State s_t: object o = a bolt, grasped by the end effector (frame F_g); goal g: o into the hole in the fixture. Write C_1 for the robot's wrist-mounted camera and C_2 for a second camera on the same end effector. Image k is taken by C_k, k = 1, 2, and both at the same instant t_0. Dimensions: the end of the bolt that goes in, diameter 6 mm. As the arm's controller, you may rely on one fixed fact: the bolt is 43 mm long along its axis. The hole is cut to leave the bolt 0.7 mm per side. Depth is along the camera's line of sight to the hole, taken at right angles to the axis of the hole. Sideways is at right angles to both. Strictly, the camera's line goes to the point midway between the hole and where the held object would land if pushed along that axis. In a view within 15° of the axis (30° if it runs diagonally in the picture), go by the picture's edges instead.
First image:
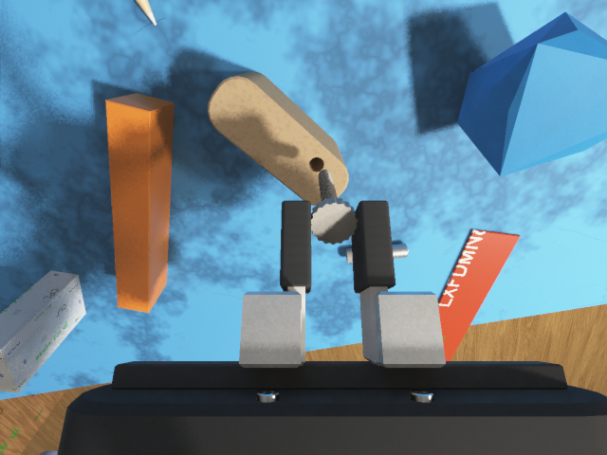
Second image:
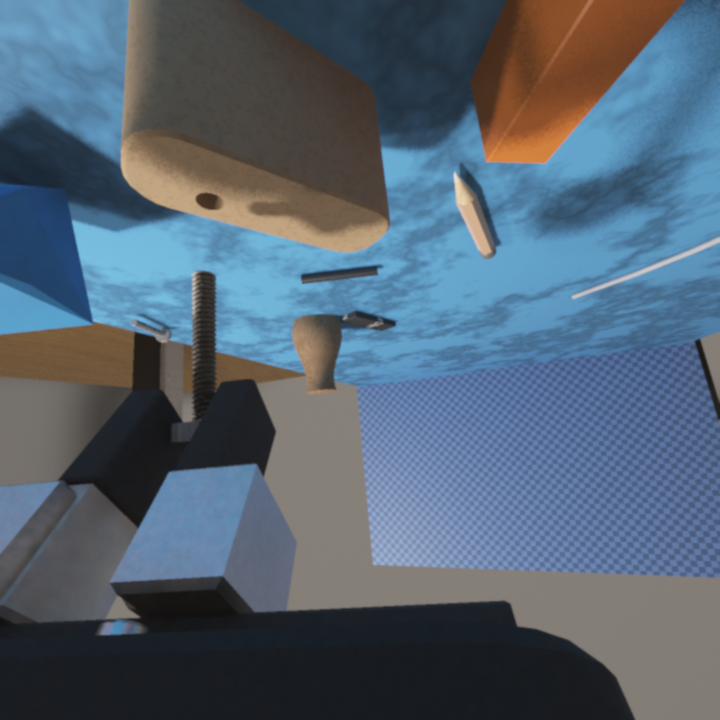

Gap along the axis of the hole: 20.6 mm
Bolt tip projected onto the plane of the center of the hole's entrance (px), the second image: (204, 207)
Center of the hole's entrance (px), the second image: (210, 201)
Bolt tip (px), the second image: (204, 275)
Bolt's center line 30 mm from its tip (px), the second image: (204, 385)
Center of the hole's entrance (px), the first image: (316, 164)
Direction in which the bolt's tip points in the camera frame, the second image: [-0.09, -0.98, 0.20]

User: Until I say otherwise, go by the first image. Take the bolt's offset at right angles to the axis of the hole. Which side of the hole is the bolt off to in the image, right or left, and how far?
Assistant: Right, 3.0 mm

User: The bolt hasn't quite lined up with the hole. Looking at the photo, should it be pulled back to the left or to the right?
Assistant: It should be pulled back to the left.
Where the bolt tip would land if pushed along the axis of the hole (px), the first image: (322, 161)
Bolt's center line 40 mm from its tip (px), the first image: (332, 219)
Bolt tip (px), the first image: (325, 175)

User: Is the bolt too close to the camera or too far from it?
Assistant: Too close

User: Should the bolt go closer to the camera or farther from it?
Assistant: Farther
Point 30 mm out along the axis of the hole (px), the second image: (210, 304)
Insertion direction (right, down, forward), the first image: [0.00, -0.49, 0.87]

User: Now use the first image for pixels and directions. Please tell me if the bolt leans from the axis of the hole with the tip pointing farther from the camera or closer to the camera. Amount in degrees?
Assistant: 0 degrees
